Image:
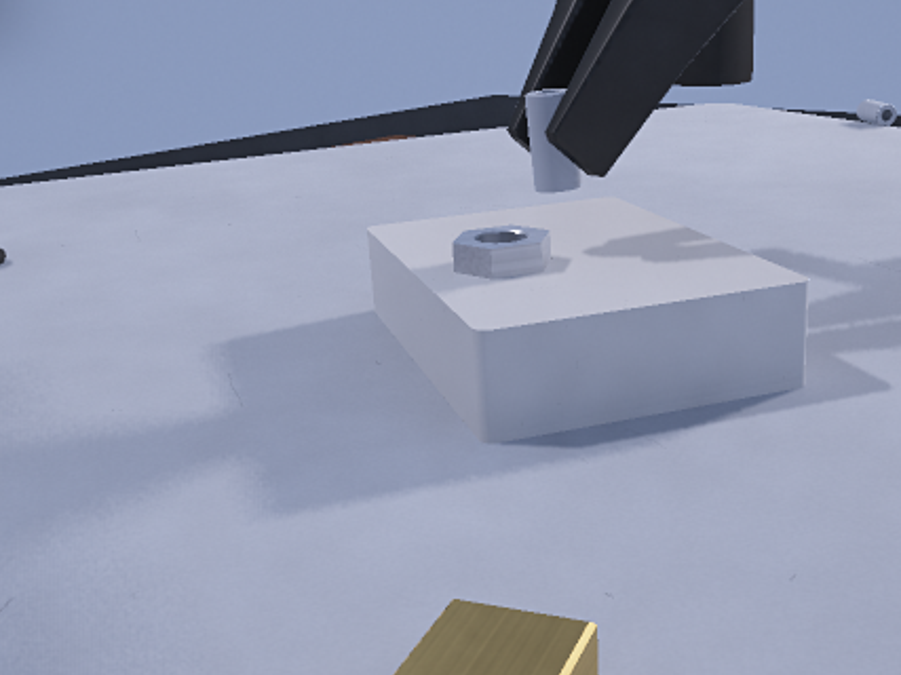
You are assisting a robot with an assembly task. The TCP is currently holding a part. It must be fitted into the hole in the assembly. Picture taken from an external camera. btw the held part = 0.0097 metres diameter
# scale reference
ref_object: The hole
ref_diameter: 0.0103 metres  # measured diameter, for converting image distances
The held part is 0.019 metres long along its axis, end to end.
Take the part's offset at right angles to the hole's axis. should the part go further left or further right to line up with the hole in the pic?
further left
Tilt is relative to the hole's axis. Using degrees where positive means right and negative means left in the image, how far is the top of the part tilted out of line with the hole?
-4°
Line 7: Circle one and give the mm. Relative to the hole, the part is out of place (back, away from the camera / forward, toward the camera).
Back, away from the camera, 9.1 mm
